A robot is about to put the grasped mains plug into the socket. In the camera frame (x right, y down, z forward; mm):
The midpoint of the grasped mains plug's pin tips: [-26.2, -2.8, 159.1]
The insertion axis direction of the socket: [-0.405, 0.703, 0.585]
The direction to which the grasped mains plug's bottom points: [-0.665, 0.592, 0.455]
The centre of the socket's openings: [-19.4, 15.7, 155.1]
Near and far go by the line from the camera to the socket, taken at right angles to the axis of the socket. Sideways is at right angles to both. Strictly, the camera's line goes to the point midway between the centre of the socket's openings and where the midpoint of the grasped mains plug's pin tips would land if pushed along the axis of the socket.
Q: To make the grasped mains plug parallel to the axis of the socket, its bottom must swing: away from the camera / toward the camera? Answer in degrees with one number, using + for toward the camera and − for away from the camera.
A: -5
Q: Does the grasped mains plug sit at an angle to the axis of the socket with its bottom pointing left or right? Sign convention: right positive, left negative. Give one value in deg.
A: -17
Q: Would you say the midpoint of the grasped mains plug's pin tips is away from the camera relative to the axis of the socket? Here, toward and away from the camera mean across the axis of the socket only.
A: Yes
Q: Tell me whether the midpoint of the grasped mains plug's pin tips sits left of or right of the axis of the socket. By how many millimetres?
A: Left, 14 mm
